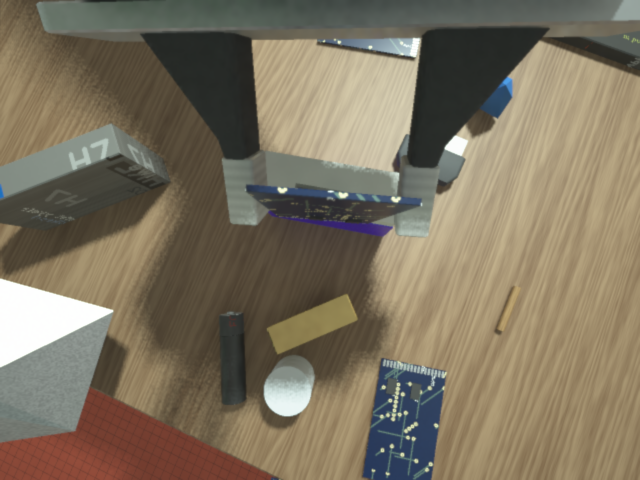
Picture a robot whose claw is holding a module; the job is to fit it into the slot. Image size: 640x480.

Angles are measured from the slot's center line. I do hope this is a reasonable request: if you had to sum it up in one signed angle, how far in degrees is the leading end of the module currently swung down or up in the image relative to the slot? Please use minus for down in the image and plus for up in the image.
+6°

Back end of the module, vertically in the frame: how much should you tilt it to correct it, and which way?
6°, up

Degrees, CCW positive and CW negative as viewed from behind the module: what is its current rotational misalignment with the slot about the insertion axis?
7°

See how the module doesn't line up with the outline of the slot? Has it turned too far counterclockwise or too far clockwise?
counterclockwise

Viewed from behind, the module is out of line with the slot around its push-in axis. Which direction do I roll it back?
Clockwise

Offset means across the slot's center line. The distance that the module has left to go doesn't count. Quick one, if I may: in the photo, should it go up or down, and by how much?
Up, 17.4 mm

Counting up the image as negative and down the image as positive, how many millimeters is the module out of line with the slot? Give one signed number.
+17.4 mm

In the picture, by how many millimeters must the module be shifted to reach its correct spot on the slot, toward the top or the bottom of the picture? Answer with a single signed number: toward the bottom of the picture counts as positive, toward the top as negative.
-17.4 mm

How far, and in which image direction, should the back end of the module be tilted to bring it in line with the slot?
5° to the left

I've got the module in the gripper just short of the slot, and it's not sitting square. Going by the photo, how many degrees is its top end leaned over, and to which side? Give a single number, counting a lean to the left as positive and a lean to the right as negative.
-5°

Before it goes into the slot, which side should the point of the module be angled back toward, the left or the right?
It should be angled back toward the right.

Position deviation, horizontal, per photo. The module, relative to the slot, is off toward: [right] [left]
Left

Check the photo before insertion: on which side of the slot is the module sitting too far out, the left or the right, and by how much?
The left, 4.0 mm

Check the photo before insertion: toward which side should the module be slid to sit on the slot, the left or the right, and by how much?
The right, 4.0 mm
